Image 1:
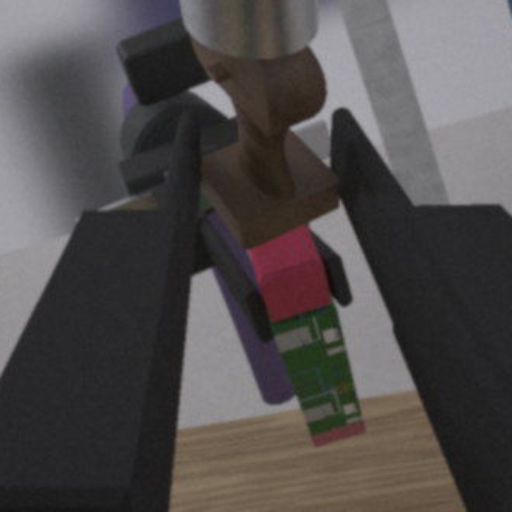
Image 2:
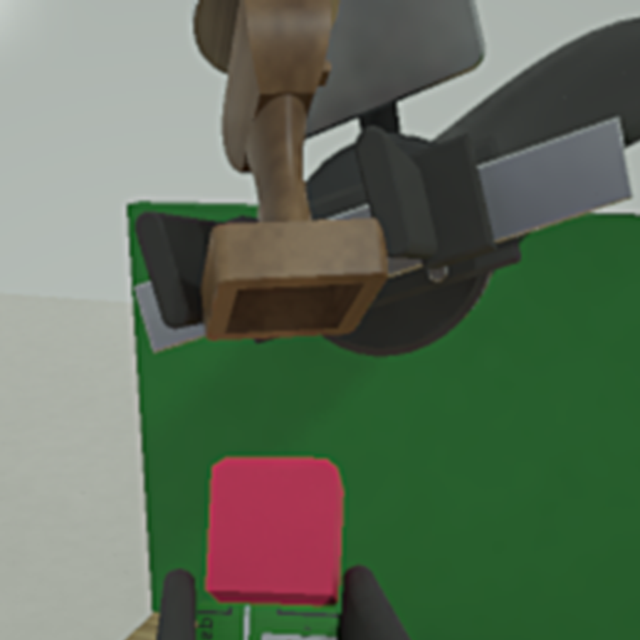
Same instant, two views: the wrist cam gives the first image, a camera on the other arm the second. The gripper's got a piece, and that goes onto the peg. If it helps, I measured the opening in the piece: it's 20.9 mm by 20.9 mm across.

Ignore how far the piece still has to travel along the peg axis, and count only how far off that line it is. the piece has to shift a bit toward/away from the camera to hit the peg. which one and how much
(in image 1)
away, 5.8 mm
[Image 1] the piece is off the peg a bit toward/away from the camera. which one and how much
toward, 5.8 mm
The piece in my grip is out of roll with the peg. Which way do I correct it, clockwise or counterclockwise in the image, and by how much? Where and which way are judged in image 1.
Clockwise, by 15°.
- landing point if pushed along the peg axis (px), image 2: (283, 475)
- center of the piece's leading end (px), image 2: (290, 310)
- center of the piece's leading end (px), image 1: (267, 196)
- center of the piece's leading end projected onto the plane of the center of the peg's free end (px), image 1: (287, 261)
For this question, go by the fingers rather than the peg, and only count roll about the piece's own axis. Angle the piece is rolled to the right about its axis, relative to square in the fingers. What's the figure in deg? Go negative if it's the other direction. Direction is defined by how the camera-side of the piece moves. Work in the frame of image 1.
26
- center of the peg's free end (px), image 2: (281, 468)
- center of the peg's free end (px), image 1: (281, 247)
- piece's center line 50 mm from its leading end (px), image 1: (249, 29)
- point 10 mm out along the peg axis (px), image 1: (274, 225)
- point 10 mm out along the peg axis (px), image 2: (284, 408)
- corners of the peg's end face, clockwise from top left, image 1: (250, 236), (298, 220), (313, 258), (262, 275)
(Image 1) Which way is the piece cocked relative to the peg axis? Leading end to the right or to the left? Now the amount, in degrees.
left, 7 degrees
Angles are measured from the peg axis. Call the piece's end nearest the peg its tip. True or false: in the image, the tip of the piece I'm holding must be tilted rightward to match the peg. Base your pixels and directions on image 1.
True
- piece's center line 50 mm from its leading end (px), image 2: (266, 33)
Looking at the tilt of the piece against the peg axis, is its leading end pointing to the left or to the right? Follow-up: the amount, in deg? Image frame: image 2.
right, 7 degrees
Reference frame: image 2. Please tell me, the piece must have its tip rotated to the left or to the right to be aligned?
To the left.
